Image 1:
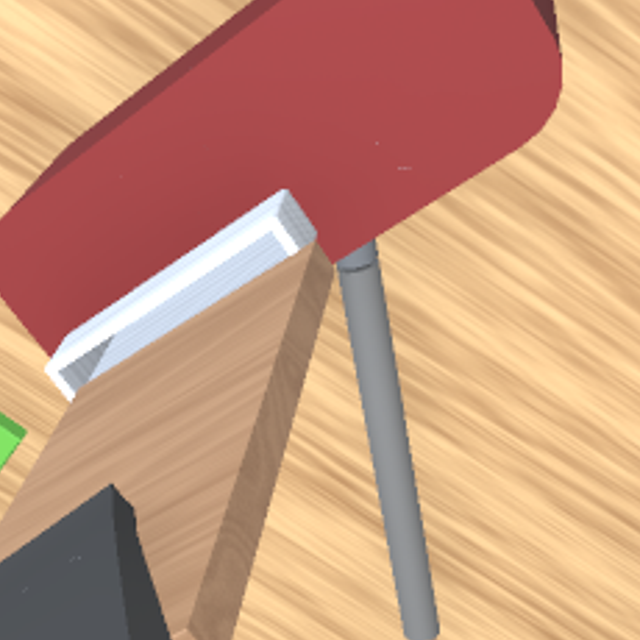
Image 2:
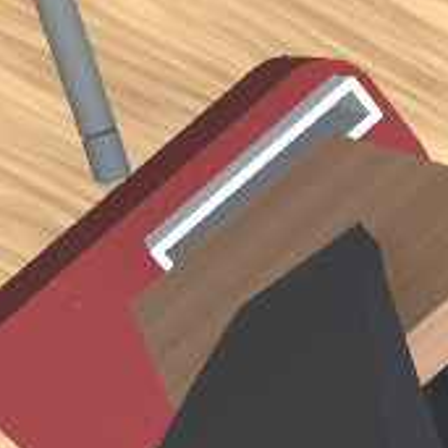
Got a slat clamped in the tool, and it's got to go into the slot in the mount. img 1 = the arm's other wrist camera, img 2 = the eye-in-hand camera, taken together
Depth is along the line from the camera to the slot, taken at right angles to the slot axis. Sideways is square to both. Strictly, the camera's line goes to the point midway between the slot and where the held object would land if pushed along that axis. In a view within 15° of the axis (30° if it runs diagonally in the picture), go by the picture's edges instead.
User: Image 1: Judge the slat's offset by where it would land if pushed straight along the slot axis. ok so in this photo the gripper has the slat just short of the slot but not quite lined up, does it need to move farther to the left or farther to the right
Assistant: farther to the left

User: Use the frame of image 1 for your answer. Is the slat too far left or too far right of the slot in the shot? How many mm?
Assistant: Right, 6 mm

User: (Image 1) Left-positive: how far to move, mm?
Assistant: 6 mm

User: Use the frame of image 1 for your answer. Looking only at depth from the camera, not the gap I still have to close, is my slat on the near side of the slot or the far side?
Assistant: It's on the near side.

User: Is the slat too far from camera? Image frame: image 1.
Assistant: No
